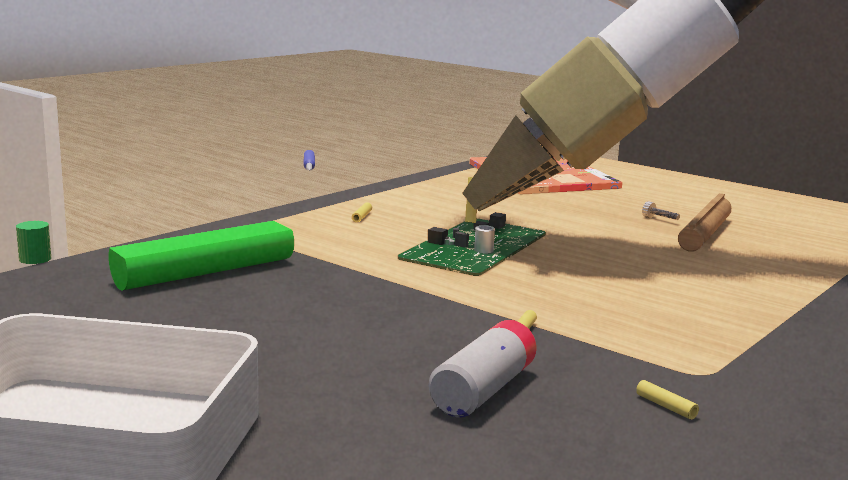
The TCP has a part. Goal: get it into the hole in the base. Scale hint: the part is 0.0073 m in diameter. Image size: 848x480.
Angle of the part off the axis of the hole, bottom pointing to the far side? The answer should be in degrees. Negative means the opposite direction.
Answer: -20
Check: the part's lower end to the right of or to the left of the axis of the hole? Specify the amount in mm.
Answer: left, 9.6 mm
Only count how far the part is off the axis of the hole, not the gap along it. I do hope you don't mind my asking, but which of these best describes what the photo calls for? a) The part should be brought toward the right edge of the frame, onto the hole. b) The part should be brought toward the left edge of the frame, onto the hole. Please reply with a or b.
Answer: a
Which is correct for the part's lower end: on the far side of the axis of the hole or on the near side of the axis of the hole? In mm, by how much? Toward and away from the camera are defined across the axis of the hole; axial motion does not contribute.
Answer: Unclear from this view: somewhere between 1.0 mm to the near side and 9.0 mm to the far side. I'd look again from closer, or from another side.
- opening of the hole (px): [485, 227]
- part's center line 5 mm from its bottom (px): [471, 214]
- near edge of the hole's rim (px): [485, 229]
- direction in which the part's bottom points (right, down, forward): [-0.08, 1.00, -0.05]
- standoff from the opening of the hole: 1.4 mm
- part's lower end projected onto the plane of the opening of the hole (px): [470, 224]
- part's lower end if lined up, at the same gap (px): [485, 225]
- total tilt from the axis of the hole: 20°
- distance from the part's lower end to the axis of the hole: 11.6 mm
